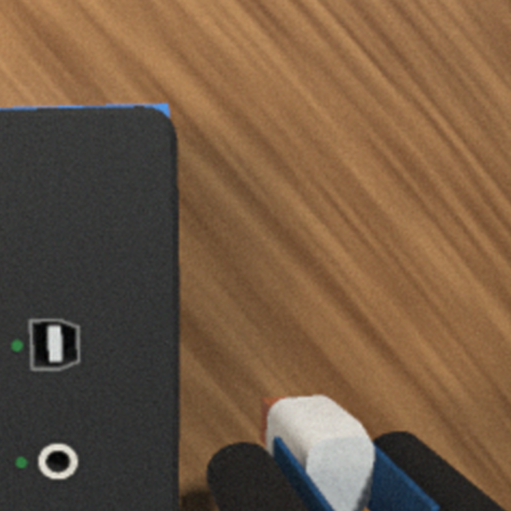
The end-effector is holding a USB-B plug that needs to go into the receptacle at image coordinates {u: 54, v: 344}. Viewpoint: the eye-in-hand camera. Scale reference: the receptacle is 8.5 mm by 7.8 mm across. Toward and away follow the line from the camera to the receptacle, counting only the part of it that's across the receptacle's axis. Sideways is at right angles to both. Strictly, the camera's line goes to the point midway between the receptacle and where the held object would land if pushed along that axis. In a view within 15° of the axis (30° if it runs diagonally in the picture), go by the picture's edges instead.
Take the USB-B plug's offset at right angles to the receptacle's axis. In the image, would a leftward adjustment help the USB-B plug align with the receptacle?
Yes
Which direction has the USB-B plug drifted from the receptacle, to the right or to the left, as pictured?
It has drifted to the right.
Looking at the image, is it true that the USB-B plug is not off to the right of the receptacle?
No
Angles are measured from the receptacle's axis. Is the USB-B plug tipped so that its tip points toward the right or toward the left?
Its tip points toward the left.
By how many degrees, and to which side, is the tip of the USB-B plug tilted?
2° to the left
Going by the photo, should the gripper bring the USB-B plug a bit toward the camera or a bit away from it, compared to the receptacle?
A bit toward the camera, 29 mm.
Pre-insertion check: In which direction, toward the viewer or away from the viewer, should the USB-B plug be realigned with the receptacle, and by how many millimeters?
Toward the viewer, 29 mm
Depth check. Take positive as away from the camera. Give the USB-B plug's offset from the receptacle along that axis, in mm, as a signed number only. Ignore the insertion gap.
+29
